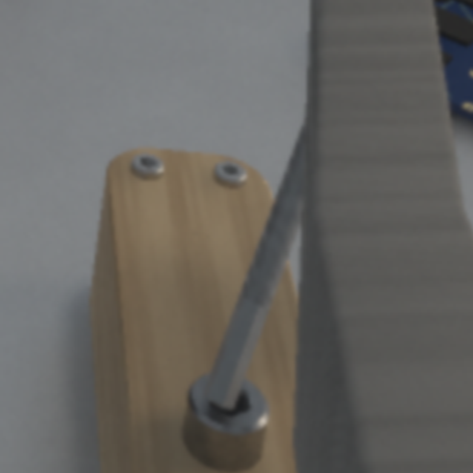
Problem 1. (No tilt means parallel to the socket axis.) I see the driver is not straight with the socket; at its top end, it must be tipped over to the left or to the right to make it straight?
It must be tipped to the left.
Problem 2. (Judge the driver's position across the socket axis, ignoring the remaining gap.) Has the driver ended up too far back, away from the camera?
No
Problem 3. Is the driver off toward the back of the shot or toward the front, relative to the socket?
Toward the front
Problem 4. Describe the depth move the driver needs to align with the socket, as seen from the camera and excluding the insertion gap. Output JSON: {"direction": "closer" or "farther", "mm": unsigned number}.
{"direction": "farther", "mm": 1.9}
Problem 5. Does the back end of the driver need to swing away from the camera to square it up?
No
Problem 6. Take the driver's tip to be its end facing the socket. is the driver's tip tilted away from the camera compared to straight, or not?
no
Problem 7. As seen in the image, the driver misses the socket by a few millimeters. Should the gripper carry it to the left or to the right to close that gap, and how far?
To the right, 1.1 mm
